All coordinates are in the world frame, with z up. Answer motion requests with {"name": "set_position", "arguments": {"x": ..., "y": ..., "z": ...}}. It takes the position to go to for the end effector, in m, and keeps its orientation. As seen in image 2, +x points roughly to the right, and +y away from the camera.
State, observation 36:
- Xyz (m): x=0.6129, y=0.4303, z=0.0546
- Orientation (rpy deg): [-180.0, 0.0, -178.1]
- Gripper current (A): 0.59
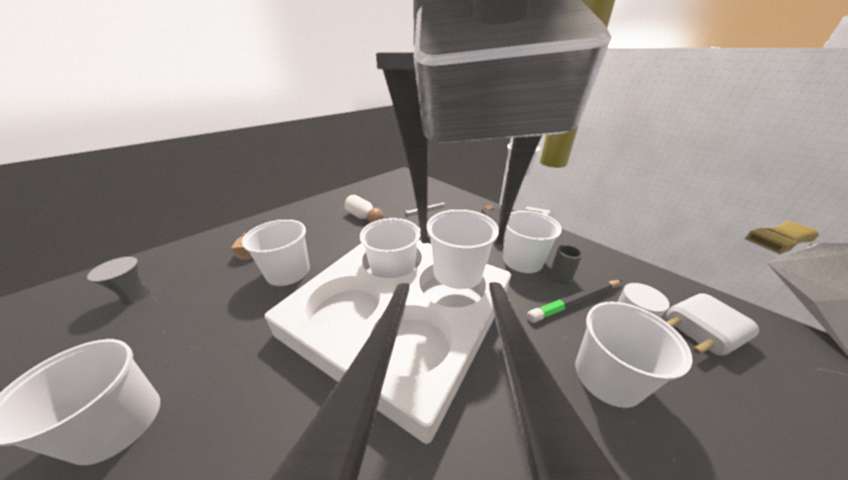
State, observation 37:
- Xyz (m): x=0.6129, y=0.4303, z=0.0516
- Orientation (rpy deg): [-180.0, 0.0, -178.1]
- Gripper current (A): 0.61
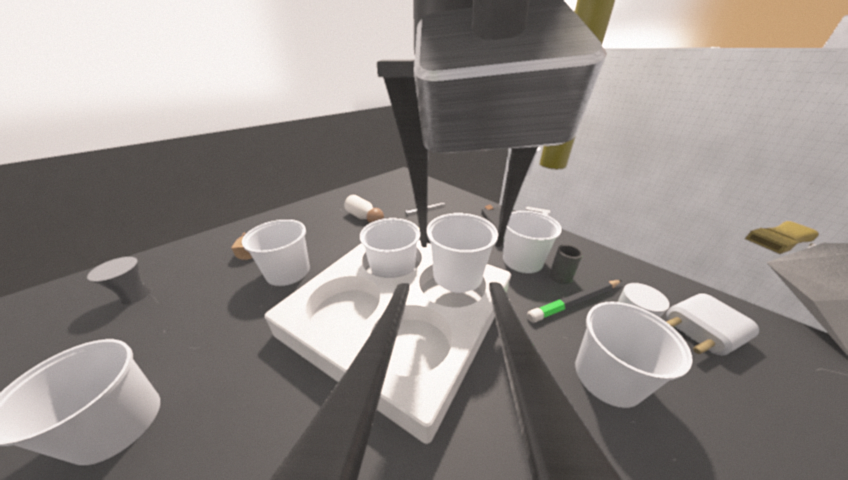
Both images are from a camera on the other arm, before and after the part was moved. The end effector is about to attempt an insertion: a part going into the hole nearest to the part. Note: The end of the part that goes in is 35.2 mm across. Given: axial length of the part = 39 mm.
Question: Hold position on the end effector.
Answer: {"name": "set_position", "arguments": {"x": 0.6129, "y": 0.4303, "z": 0.0516}}
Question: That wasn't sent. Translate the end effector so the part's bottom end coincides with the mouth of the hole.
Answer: {"name": "set_position", "arguments": {"x": 0.6089, "y": 0.4276, "z": 0.0478}}
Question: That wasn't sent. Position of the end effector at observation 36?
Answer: x=0.6129, y=0.4303, z=0.0546
